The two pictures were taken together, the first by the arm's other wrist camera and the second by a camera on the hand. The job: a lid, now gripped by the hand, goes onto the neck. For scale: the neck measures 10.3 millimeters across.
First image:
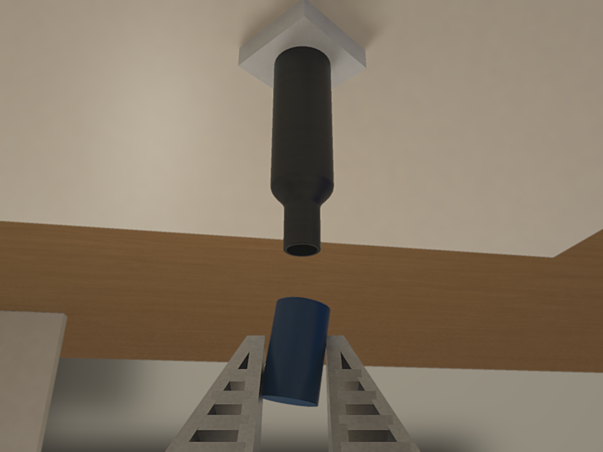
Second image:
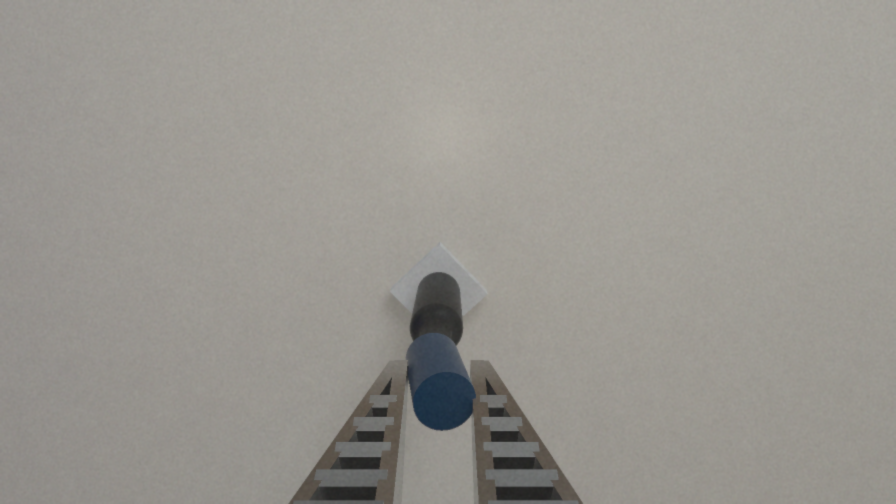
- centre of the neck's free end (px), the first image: (302, 250)
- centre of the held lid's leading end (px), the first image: (303, 305)
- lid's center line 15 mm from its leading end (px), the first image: (294, 361)
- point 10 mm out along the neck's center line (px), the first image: (301, 285)
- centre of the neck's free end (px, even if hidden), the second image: (435, 350)
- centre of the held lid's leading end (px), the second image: (432, 357)
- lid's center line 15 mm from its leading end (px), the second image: (439, 382)
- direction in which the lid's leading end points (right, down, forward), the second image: [-0.15, -0.21, 0.97]
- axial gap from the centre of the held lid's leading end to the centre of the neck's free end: 14 mm
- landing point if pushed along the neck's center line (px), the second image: (433, 338)
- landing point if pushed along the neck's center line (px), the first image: (303, 255)
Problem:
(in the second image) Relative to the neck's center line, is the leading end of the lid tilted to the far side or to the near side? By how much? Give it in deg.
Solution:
0 degrees
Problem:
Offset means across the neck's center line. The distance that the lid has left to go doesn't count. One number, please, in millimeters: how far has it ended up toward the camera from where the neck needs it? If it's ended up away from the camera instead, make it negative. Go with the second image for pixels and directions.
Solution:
+4 mm
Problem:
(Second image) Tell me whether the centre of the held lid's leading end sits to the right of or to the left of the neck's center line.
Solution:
left
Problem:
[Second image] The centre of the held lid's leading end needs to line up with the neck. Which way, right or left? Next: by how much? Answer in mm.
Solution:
1 mm right
